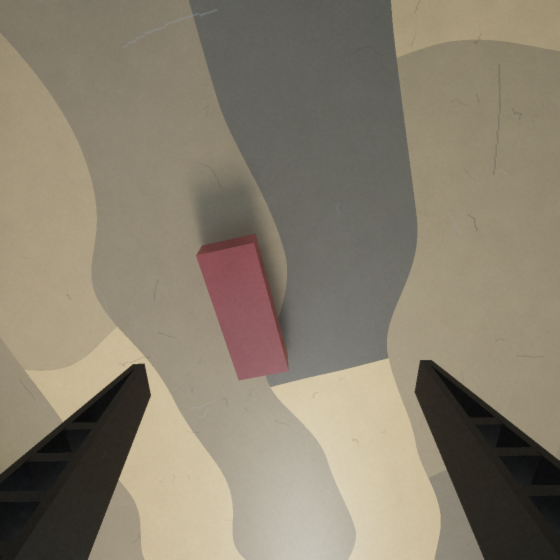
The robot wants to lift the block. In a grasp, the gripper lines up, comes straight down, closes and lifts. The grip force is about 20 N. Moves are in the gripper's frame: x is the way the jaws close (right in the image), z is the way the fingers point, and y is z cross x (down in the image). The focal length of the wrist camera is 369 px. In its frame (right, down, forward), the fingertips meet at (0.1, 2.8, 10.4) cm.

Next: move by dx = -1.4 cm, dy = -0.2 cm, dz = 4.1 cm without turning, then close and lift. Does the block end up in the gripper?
Yes.
